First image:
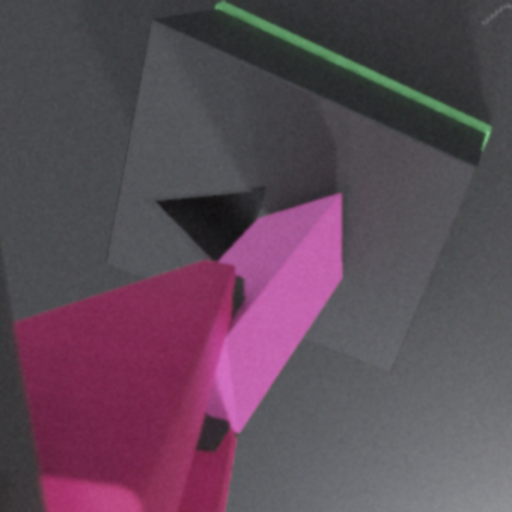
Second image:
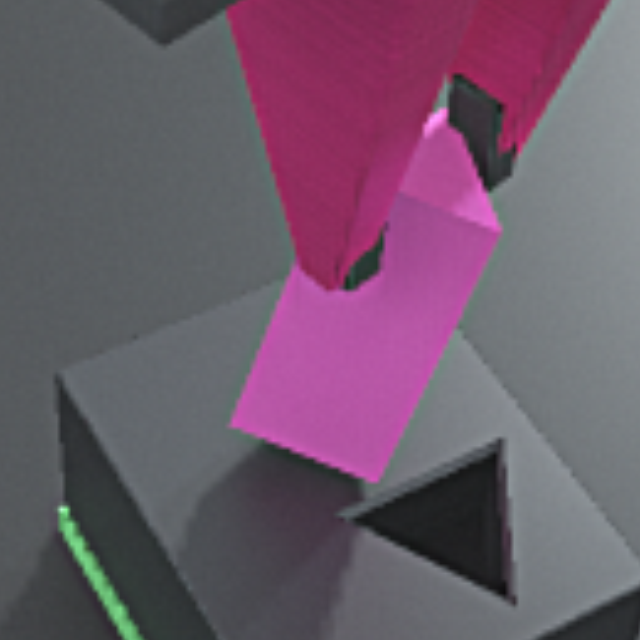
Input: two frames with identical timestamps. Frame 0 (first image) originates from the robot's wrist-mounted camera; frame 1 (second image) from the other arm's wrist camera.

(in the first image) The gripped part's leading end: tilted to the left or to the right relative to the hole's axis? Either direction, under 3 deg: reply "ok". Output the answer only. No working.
right
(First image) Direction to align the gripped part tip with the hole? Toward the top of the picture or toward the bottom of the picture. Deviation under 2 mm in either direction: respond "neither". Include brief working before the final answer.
Leading end at (313, 231), hole at (215, 227)
Gap along the axis ≈ 3.1 mm
Pushed straight in, it lands at (317, 226)
Its miss has a component of 1.1 px toward the top of the picture
Scale that way ≈ 4.53 px/mm
Offset = 1.1 / 4.53 = 0.2 mm
So: neither
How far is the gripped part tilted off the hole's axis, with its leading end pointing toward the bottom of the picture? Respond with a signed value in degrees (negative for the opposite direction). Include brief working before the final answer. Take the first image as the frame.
Leading end at (313, 231)
30 mm back along its center line: (250, 311)
If it were straight, that would be at (269, 286)
The difference has a component of 27.6 px toward the bottom of the picture
At about 5.22 px/mm, that's 27.6 / 5.22 = 5.3 mm
Its back end leans asin(5.3 / 30) = 10° that way, so its leading end points toward the top of the picture
So: -10
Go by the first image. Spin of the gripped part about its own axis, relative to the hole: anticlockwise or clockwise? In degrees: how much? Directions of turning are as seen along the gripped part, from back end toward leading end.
anticlockwise, 14 deg
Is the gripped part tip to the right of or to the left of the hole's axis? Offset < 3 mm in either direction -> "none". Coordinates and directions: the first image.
right
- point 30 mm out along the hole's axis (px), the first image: (152, 280)
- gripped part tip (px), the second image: (314, 422)
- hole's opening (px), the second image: (451, 517)
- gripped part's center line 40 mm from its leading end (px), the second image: (404, 220)
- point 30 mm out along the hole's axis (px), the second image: (474, 379)
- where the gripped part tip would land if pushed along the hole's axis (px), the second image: (313, 436)
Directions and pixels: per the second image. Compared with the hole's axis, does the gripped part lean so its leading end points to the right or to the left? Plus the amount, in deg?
left, 13 deg
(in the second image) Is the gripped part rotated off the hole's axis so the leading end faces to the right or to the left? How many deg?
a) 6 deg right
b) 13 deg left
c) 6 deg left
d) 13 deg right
b
